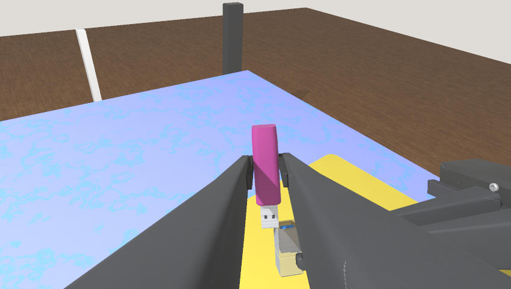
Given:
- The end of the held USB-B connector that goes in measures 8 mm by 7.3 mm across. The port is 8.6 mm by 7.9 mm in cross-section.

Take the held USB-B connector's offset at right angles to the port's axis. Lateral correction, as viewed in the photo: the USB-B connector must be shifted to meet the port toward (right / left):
Right
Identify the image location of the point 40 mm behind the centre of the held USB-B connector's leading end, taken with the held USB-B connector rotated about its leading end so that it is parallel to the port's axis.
(264, 142)
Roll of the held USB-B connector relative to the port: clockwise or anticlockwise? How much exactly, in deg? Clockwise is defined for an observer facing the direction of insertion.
Unclear from this view: somewhere between 24.0° clockwise and 4.0° anticlockwise. A closer look or another angle would help.
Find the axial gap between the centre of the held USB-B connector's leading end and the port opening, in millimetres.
0 mm
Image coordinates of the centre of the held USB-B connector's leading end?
(270, 225)
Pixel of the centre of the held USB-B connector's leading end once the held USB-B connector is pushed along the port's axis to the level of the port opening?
(270, 225)
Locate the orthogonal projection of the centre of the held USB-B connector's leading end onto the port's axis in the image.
(286, 224)
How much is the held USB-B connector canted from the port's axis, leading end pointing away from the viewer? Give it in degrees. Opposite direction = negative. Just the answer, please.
0.0
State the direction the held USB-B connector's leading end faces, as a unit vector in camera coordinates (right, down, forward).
[0.07, 0.98, 0.17]
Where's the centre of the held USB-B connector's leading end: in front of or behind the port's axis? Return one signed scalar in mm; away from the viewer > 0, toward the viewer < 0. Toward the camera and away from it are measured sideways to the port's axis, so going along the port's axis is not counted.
0
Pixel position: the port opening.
(286, 224)
